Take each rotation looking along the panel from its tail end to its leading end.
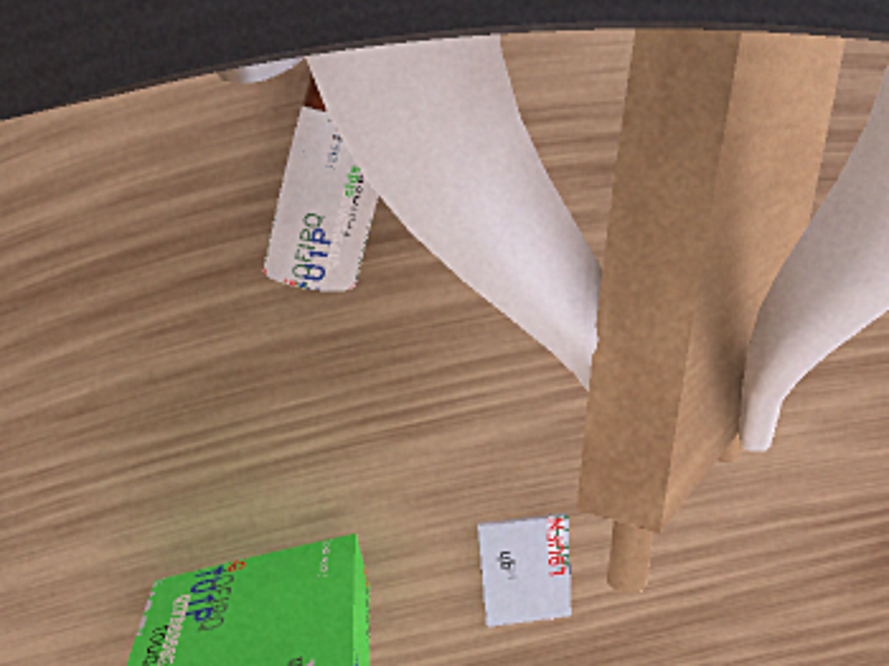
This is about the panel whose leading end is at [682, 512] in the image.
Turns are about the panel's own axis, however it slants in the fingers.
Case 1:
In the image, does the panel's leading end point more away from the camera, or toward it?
away
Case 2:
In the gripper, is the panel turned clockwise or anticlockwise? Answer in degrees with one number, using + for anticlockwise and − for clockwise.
-17.8
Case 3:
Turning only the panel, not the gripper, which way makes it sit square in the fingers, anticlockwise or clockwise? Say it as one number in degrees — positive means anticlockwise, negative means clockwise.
17.8
